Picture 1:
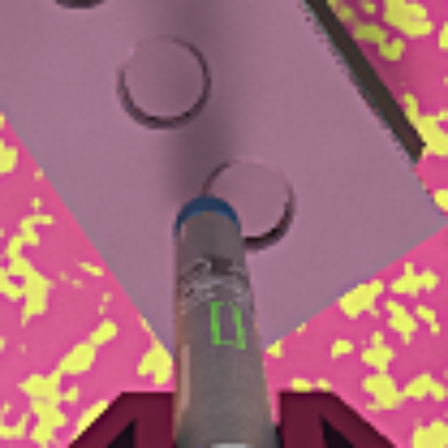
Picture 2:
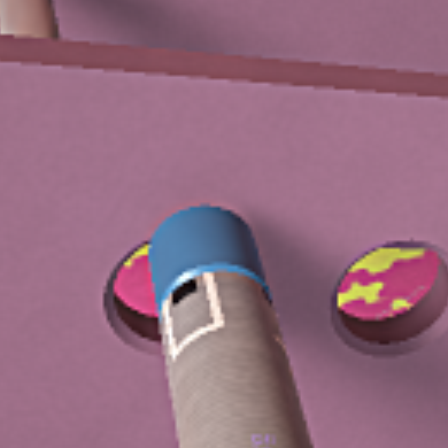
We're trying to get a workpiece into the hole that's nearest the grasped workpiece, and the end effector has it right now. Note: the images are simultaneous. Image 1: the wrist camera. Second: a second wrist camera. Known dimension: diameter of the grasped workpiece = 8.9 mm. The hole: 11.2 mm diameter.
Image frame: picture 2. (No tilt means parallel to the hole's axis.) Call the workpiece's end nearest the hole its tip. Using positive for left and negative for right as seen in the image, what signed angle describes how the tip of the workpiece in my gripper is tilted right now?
-3°
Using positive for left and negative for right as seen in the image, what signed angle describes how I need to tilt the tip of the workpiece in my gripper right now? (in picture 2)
3°
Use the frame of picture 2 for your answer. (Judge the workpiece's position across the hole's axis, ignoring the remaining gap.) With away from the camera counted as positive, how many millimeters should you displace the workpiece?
5 mm
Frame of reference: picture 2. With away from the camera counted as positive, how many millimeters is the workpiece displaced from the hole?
-5 mm
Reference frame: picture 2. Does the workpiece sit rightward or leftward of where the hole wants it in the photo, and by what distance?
Rightward, 3 mm
